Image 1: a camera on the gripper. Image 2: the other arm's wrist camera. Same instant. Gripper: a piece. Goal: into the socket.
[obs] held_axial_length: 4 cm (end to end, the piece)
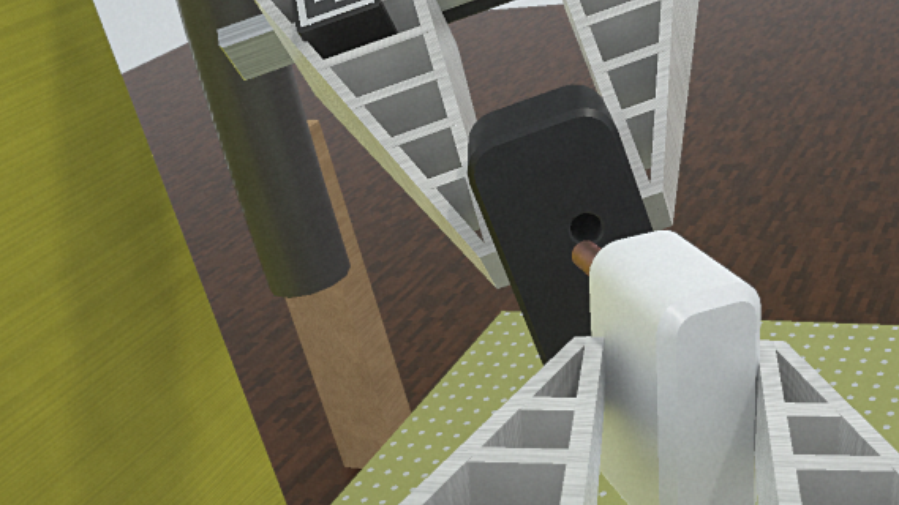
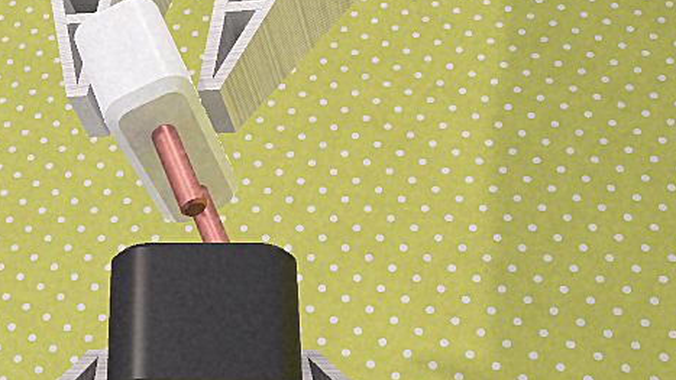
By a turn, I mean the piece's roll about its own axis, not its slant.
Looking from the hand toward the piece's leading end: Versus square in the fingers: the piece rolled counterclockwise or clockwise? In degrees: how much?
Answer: 2 degrees counterclockwise
